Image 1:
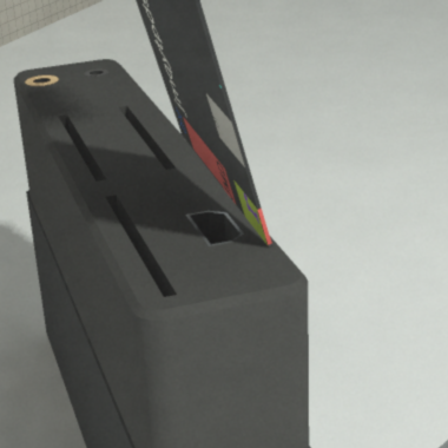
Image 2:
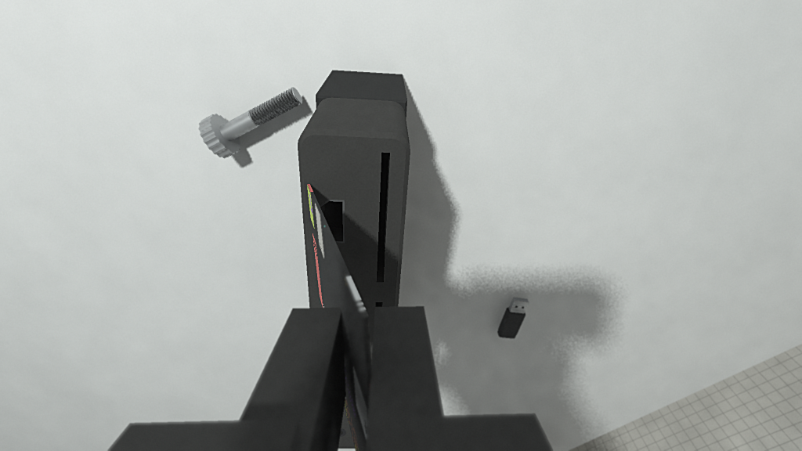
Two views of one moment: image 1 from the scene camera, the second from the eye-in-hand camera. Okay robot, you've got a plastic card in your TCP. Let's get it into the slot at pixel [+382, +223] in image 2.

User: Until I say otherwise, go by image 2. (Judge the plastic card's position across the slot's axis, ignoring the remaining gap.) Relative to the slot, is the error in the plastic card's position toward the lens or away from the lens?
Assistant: Away from the lens
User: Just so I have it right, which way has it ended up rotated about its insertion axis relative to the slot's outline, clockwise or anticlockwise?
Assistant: Anticlockwise
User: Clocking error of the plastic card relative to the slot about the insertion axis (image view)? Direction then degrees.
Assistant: CCW 3 deg
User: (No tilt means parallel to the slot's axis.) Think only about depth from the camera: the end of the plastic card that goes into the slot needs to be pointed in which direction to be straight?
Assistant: Toward the camera
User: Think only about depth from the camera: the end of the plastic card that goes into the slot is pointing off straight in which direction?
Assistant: Away from the camera
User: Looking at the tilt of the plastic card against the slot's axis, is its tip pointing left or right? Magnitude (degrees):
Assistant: 14° left
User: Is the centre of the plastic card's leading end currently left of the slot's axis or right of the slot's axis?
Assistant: Left
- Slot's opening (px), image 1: x=137, y=240
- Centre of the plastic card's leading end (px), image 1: x=223, y=186
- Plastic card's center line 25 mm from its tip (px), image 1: x=196, y=101
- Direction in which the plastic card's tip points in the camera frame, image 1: [0.27, 0.70, 0.66]
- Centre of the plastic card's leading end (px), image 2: x=315, y=253
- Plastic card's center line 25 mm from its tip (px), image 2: x=325, y=284
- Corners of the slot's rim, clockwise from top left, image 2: x=381, y=152, x=390, y=152, x=383, y=282, x=376, y=282
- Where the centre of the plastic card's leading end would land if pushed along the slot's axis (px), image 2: x=317, y=246
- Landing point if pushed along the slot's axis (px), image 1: x=224, y=204
